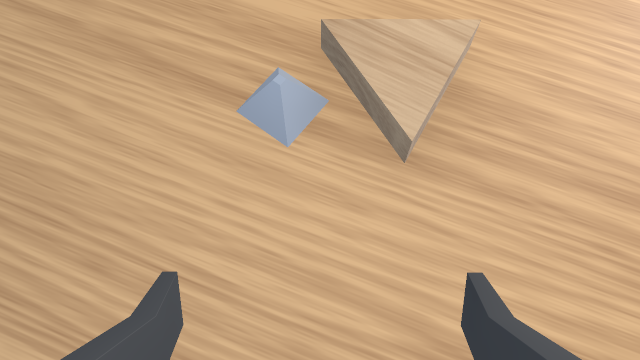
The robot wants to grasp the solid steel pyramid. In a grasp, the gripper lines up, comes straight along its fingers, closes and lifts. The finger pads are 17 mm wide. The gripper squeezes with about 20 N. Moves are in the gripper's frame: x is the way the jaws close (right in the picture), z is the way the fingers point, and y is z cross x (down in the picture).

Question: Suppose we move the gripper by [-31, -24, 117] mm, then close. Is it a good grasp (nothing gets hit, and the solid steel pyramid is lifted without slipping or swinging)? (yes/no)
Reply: no

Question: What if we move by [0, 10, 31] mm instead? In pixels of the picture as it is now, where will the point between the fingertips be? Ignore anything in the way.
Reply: [322, 270]

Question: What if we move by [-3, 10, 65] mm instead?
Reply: [314, 224]

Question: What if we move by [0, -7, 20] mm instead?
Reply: [322, 241]
